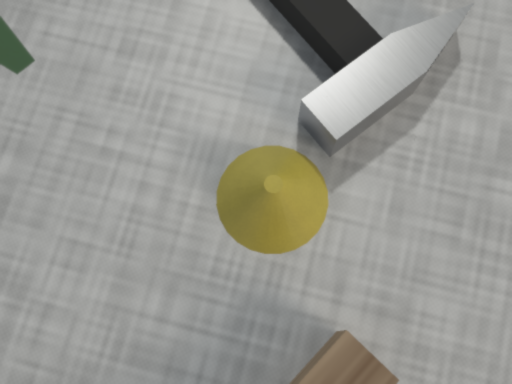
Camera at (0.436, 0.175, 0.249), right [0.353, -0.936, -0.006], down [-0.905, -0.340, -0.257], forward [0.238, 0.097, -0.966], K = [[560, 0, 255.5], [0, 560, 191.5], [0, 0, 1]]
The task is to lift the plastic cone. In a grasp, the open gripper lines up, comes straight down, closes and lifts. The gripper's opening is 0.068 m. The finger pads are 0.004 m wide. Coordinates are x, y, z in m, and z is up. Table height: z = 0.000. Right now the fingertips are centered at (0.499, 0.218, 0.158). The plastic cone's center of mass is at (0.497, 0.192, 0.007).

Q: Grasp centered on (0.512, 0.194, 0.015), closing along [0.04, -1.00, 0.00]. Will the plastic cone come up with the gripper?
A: No
